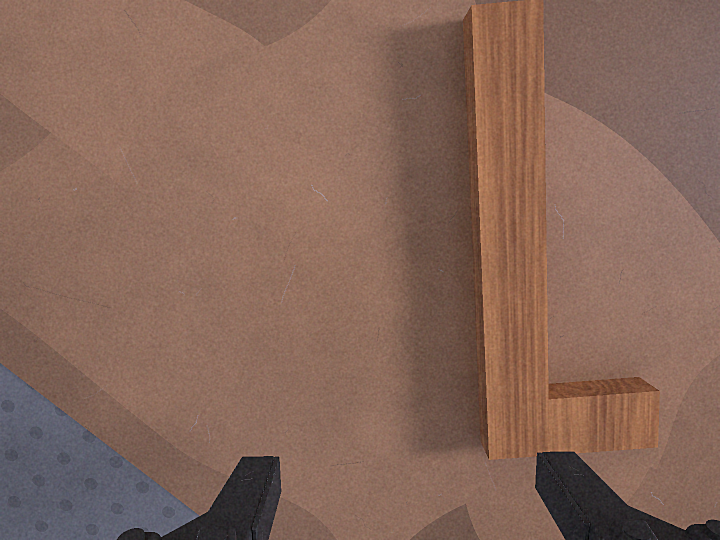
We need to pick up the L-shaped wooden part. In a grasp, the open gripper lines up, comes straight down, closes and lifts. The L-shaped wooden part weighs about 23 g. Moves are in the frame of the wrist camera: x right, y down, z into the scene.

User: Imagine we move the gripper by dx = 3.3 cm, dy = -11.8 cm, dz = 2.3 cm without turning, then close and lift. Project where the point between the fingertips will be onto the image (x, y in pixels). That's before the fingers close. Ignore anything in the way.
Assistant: [509, 41]

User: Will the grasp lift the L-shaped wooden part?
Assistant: Yes.

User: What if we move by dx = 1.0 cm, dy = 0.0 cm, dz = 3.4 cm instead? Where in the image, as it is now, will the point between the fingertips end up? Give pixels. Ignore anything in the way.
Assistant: [427, 424]
